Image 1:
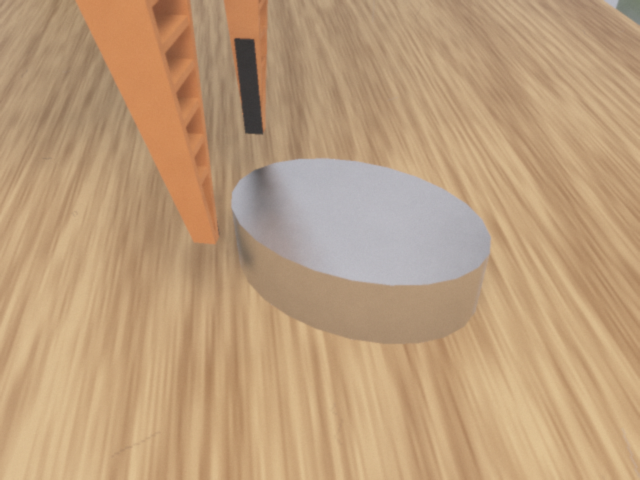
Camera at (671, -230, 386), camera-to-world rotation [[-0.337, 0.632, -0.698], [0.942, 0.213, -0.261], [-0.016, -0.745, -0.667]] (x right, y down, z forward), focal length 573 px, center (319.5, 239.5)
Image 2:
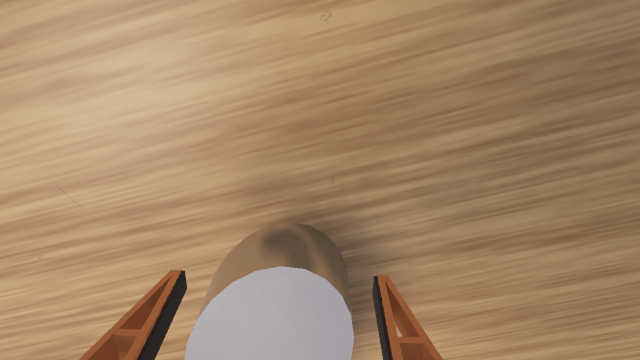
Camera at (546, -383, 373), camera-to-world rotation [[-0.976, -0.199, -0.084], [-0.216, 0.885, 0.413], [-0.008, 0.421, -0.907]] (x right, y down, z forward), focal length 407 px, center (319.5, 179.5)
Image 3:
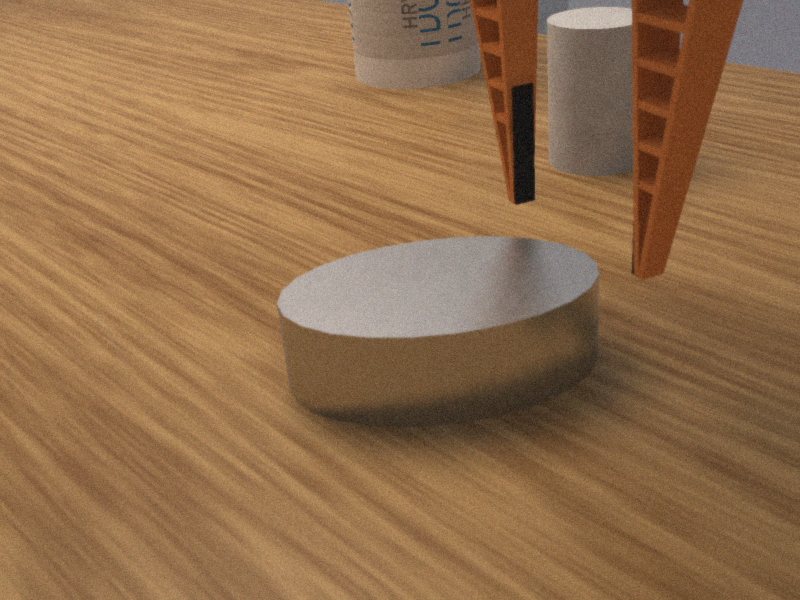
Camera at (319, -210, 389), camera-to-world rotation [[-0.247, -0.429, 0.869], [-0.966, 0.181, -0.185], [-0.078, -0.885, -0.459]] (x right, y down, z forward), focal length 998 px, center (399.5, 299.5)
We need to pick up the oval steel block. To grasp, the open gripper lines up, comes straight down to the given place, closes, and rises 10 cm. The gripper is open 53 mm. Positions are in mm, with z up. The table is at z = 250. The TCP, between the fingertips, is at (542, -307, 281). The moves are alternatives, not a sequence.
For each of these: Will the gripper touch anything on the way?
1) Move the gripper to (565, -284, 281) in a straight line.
No.
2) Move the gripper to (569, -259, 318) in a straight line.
No.
